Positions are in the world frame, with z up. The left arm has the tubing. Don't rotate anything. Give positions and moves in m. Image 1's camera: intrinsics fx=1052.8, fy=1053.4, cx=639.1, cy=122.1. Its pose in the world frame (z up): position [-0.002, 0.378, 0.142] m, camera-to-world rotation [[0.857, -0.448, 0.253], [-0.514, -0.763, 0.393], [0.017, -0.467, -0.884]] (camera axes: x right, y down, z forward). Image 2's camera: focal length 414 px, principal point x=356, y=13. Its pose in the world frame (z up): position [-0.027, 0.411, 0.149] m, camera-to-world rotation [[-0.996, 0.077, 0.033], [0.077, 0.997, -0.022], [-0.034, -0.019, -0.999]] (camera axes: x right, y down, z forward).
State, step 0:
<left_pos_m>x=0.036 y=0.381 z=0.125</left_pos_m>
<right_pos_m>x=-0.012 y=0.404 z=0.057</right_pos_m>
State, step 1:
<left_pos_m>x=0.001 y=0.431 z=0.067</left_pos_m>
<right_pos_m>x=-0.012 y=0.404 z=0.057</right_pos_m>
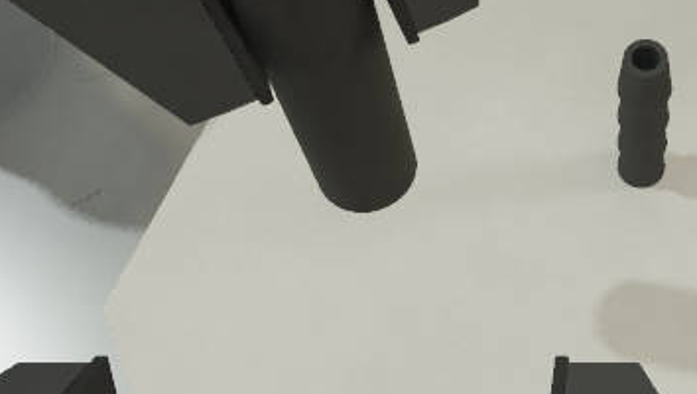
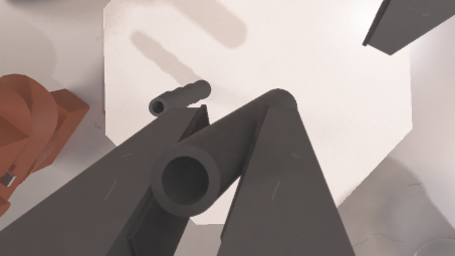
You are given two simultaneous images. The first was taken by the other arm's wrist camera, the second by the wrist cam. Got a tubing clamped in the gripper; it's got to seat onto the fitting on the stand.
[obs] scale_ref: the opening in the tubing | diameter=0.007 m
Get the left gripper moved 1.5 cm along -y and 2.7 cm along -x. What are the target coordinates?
x=-0.026 y=0.416 z=0.067

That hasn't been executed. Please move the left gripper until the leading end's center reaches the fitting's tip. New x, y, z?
x=0.034 y=0.429 z=0.065
